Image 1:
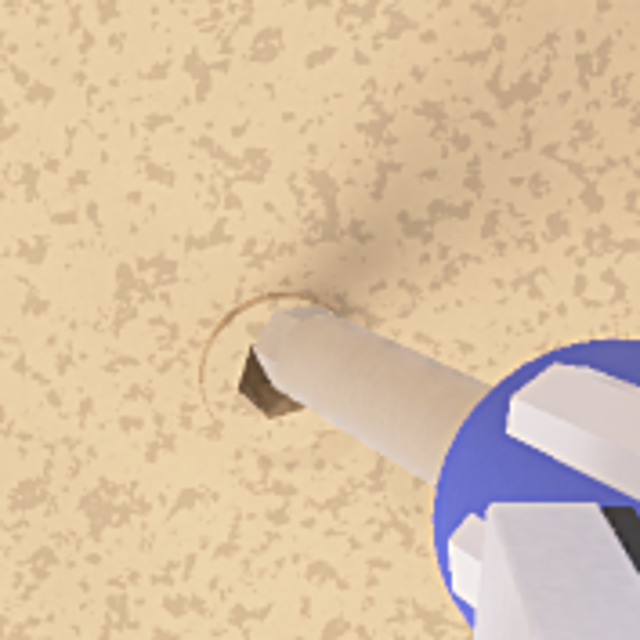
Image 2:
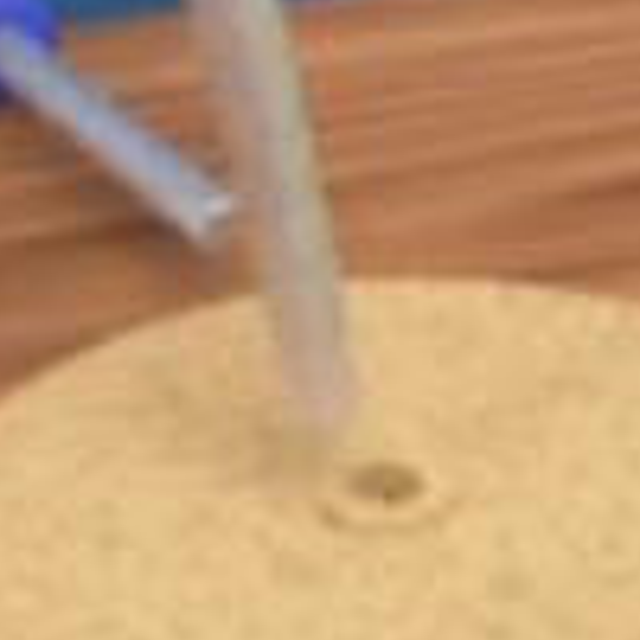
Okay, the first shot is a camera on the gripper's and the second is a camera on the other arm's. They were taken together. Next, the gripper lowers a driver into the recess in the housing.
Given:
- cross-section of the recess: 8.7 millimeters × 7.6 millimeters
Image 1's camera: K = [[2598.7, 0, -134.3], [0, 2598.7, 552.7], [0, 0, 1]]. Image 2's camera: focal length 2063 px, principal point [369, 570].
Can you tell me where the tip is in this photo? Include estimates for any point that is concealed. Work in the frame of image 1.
[296, 346]
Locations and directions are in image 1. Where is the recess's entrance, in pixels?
[282, 375]
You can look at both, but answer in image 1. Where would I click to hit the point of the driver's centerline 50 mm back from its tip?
[463, 436]
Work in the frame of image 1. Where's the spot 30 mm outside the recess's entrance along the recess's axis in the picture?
[357, 485]
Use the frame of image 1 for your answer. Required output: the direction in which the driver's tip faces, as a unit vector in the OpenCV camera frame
[-0.07, -0.20, 0.98]
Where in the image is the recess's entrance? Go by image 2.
[385, 483]
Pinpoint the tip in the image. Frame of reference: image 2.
[330, 416]
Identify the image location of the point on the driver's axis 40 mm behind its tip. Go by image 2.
[243, 45]
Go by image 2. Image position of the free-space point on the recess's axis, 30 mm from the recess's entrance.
[378, 224]
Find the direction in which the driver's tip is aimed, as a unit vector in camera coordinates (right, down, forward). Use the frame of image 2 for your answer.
[0.19, 0.81, 0.55]
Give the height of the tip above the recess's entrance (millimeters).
8.7 mm
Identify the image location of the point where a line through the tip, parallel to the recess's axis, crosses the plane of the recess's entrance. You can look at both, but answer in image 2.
[333, 487]
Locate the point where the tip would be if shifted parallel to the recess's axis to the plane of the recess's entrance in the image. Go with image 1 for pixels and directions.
[276, 319]
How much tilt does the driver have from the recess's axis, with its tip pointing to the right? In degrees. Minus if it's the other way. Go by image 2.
+9
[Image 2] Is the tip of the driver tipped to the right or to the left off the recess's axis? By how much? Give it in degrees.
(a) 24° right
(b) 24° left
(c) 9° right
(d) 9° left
c
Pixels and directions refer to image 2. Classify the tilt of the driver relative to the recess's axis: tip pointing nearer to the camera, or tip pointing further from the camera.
Nearer
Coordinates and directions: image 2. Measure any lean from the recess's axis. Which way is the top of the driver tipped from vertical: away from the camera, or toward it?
away
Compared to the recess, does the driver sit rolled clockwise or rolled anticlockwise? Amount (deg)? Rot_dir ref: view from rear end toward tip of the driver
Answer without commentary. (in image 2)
Clockwise, 16°
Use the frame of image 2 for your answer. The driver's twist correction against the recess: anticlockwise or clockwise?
The twist correction is anticlockwise.
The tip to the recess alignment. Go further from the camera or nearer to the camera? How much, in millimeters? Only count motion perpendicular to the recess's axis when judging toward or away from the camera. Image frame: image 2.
Further, 0.4 mm
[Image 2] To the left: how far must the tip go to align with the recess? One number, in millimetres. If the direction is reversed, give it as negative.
-5.5
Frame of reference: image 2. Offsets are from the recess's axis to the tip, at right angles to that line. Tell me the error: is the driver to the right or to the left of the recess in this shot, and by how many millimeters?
To the left, 5.5 millimeters
